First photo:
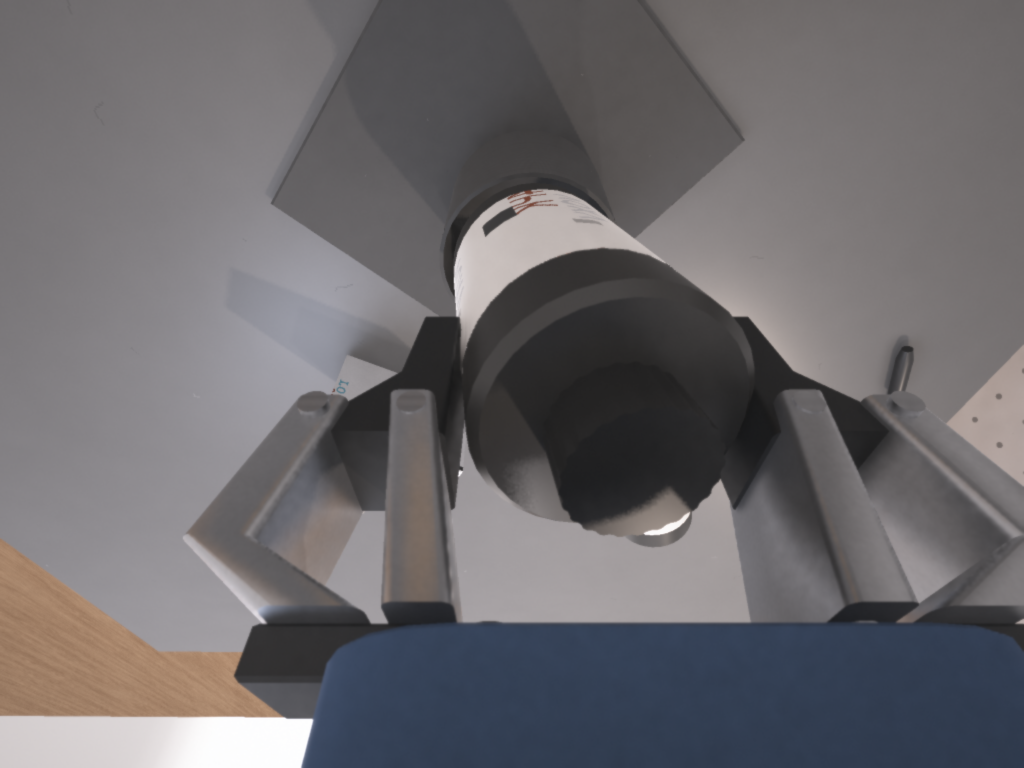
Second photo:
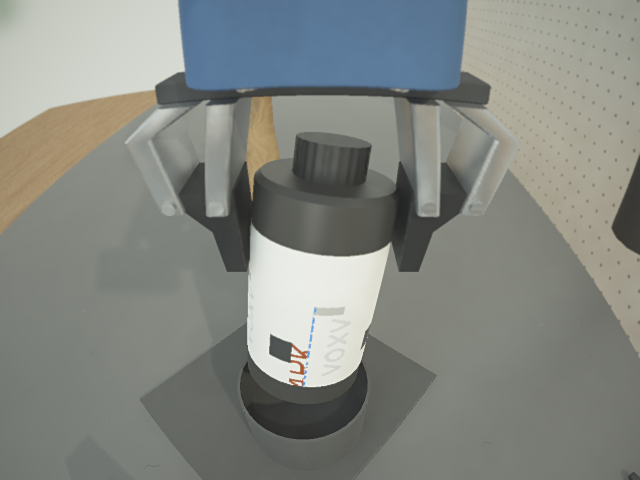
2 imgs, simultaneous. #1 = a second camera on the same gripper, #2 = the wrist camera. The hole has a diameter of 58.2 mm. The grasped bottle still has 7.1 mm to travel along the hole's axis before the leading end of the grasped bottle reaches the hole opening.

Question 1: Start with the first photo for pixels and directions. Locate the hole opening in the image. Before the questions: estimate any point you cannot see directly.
[530, 266]
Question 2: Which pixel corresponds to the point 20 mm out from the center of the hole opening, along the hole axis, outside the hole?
[532, 299]
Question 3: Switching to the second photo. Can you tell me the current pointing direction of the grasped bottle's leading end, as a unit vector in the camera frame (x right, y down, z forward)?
[-0.13, 0.90, 0.42]
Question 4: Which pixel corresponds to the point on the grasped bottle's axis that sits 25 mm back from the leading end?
[308, 321]
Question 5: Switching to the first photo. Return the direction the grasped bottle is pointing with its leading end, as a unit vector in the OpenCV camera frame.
[-0.13, -0.52, 0.84]
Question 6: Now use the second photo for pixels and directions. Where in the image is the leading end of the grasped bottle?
[302, 364]
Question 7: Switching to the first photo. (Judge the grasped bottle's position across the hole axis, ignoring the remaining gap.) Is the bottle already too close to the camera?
Yes
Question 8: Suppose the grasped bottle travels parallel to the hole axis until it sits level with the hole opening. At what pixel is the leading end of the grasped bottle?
[530, 253]
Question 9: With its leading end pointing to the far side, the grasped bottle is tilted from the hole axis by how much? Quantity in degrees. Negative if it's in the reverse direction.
11
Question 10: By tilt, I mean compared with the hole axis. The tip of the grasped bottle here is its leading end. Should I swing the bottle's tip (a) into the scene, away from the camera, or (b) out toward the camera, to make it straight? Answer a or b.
b
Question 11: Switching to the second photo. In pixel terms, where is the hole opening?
[303, 380]
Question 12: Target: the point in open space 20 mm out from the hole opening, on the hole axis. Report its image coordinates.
[301, 356]
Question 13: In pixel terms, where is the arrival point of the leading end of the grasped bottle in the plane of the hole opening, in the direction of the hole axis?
[303, 372]
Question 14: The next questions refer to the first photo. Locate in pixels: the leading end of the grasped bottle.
[530, 264]
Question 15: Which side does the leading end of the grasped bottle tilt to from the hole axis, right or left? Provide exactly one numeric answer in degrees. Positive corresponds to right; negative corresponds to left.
-8
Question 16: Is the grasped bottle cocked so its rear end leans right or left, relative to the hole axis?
Right
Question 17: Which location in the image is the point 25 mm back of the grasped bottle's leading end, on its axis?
[545, 293]
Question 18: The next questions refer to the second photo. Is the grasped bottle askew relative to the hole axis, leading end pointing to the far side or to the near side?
Near side
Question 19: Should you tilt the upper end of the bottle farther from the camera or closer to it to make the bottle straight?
closer
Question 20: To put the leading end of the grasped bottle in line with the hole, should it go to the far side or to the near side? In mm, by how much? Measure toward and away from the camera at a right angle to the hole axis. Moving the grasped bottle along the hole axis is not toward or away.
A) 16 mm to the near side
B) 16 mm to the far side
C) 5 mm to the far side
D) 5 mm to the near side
D
